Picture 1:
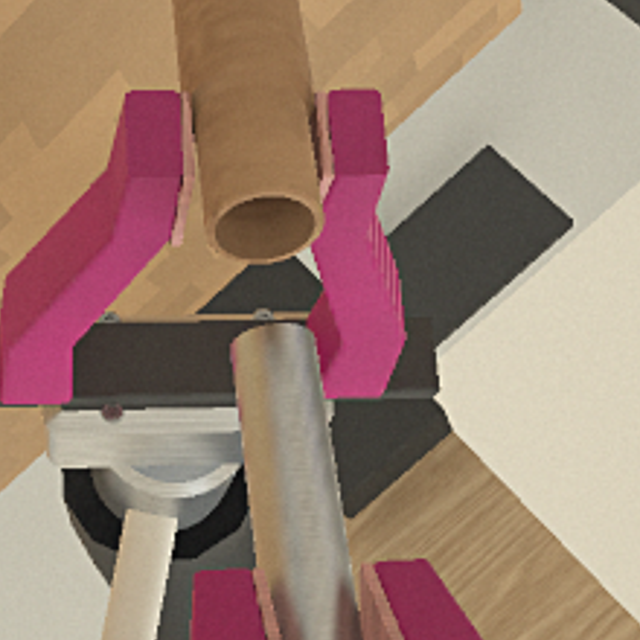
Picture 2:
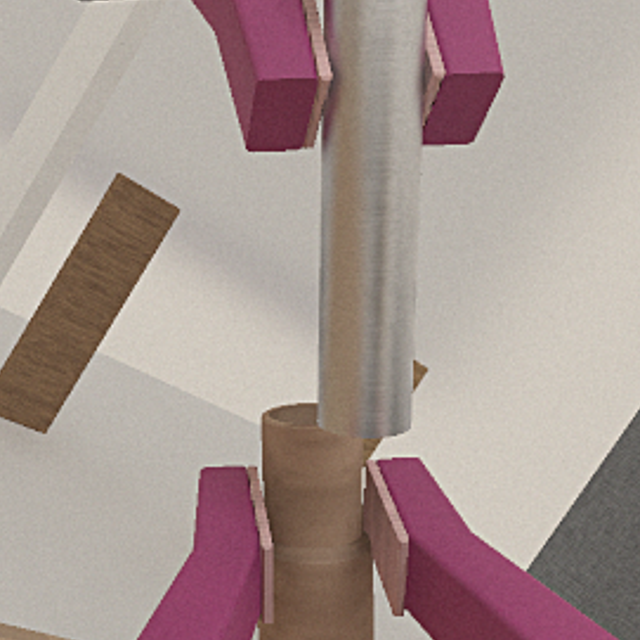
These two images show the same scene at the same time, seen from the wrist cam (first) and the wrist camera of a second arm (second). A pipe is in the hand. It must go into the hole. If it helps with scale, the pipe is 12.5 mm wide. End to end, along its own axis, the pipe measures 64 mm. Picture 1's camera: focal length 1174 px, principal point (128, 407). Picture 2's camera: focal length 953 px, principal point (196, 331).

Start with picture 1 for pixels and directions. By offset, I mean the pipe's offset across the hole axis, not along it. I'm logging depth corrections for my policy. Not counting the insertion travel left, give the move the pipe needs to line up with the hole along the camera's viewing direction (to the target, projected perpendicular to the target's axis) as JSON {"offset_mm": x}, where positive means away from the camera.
{"offset_mm": -22.4}

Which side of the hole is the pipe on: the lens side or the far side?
the far side

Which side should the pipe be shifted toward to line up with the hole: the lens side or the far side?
the lens side

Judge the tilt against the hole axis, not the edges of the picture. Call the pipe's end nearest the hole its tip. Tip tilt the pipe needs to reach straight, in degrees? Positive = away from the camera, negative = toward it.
+4°
